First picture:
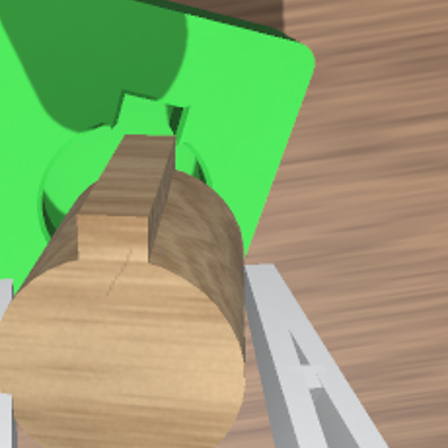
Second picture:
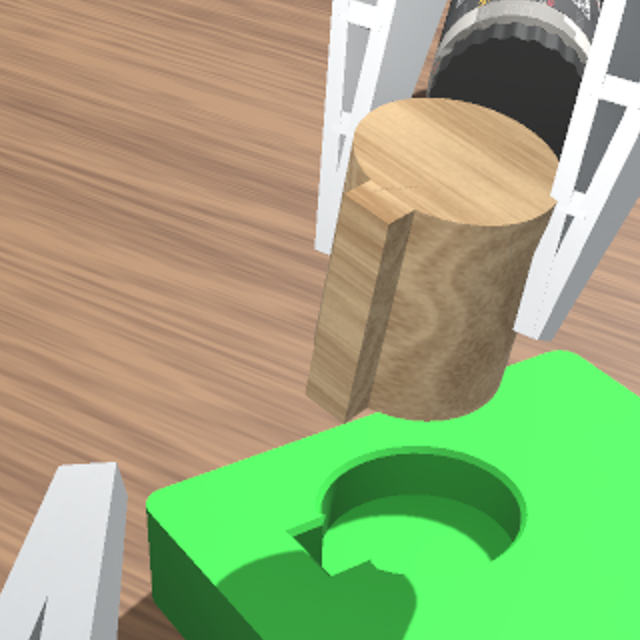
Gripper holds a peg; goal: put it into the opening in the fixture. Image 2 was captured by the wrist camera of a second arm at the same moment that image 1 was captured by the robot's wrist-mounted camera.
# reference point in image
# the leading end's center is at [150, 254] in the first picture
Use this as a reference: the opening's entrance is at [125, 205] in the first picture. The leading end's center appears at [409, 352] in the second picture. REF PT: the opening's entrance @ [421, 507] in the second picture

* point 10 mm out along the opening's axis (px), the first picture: [129, 224]
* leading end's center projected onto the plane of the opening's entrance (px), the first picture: [131, 188]
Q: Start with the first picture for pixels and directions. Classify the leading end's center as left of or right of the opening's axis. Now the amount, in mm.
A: right, 2.2 mm
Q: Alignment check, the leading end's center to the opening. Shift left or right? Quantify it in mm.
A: left, 2.2 mm
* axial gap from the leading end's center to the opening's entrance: 32.8 mm
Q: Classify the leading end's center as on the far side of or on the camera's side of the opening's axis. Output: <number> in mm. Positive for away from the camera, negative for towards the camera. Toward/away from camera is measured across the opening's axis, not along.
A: -3.5
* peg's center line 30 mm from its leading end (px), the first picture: [124, 341]
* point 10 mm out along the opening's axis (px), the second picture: [424, 460]
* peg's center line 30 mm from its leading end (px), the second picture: [448, 203]
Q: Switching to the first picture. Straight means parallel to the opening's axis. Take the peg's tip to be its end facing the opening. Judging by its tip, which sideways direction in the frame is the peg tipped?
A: Right
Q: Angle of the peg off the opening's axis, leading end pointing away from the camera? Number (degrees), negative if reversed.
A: 5
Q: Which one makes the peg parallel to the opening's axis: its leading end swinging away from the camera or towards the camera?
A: towards
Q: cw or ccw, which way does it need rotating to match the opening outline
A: cw
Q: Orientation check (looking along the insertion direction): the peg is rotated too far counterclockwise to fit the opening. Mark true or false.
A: True
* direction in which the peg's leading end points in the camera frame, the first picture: [0.19, -0.38, 0.91]
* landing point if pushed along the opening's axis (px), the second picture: [401, 513]
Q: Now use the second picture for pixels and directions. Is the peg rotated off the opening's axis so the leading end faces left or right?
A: left
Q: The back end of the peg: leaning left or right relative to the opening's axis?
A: right
